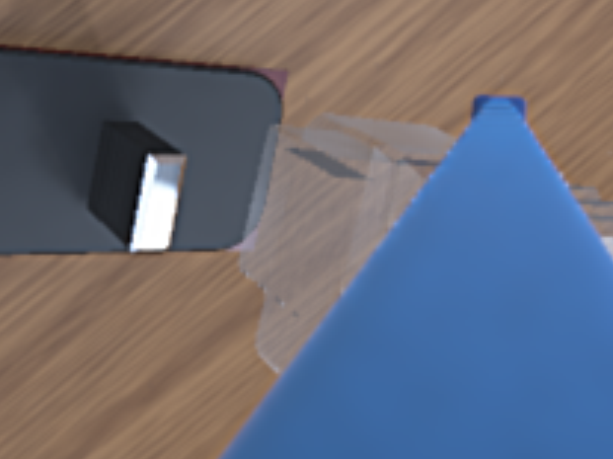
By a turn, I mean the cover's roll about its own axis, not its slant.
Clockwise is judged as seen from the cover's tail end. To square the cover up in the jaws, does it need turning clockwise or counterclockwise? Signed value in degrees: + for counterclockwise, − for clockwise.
+18
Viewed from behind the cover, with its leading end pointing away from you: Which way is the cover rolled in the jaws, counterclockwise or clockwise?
Clockwise
